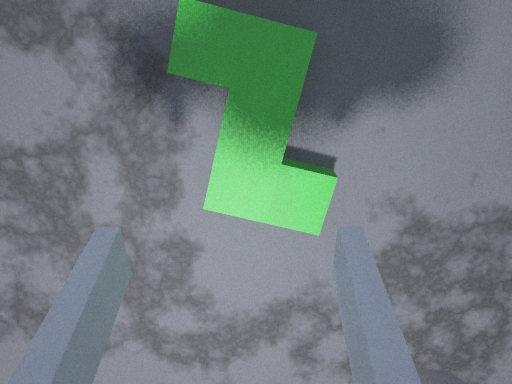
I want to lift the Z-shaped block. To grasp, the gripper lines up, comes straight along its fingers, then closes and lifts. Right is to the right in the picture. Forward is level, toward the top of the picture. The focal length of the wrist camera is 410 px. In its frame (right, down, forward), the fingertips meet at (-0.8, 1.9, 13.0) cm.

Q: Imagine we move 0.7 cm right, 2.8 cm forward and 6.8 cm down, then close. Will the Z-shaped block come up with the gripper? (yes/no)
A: yes

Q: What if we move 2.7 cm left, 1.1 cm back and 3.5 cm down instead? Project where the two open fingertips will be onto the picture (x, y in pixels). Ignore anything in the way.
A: (90, 234) and (251, 233)

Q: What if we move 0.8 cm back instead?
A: (128, 273) and (333, 273)

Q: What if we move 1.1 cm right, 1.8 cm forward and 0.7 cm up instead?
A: (149, 206) and (380, 206)
